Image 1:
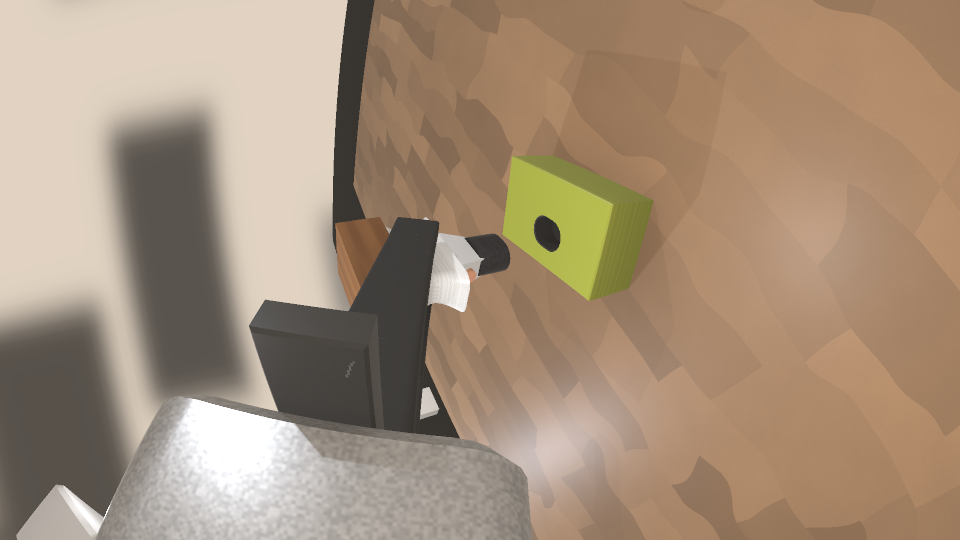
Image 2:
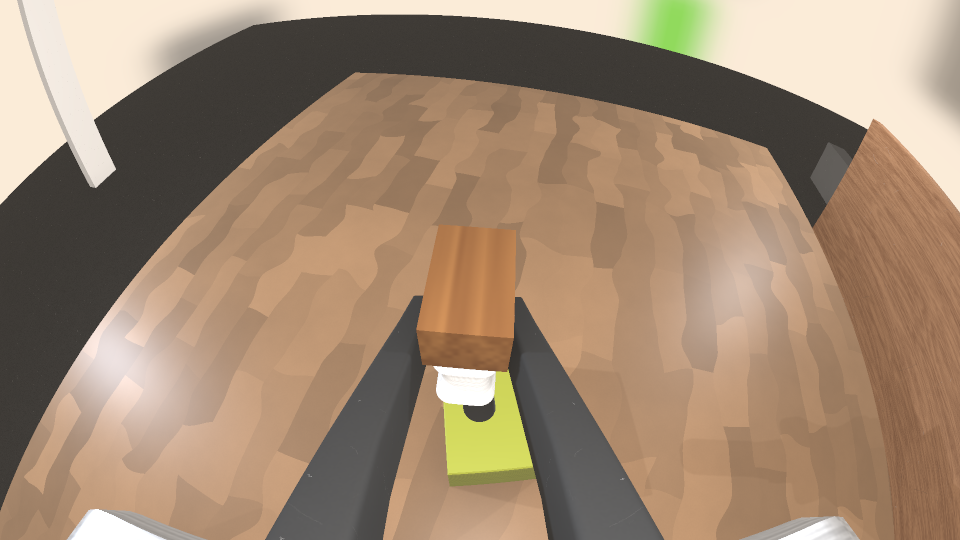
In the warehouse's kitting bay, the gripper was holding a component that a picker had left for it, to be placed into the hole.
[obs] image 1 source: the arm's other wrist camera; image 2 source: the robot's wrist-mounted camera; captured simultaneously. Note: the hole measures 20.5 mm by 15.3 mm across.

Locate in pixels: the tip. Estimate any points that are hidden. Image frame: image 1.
(499, 251)
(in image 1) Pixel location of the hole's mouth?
(546, 233)
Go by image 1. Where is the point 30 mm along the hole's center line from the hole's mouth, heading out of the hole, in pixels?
(495, 241)
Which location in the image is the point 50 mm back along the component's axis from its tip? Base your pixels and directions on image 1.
(395, 270)
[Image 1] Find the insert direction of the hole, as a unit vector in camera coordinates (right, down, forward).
[0.87, -0.17, 0.47]
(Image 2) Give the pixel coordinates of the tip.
(469, 380)
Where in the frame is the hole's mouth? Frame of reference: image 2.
(478, 402)
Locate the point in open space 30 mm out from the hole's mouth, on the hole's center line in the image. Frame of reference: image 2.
(480, 375)
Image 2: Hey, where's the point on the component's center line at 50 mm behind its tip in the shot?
(470, 314)
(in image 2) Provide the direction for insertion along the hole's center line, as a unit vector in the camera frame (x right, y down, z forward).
[-0.03, 0.67, 0.74]
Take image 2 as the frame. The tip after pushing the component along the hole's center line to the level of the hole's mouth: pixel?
(468, 404)
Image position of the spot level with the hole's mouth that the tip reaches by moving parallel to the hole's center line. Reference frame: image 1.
(545, 243)
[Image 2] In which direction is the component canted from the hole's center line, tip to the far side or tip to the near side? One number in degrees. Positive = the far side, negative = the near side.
0
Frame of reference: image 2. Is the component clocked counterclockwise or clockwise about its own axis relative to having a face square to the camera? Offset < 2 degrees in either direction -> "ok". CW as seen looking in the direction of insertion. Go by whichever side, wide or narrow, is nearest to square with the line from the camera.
clockwise
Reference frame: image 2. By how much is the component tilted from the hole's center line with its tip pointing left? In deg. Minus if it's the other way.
0
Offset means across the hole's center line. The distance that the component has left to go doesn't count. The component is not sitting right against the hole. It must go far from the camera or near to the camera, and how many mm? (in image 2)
Far from the camera, by 1.4 mm.
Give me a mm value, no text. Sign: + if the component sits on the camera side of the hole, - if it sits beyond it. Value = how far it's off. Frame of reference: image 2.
1.4
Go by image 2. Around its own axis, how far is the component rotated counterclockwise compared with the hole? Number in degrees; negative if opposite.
-10
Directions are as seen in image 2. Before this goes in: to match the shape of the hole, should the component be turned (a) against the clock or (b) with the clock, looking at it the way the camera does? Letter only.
a
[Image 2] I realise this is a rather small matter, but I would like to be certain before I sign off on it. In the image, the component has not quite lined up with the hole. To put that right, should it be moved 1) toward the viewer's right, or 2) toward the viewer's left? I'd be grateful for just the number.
1
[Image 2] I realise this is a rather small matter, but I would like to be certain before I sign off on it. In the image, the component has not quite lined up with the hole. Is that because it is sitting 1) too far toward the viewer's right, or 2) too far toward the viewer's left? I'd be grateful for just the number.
2
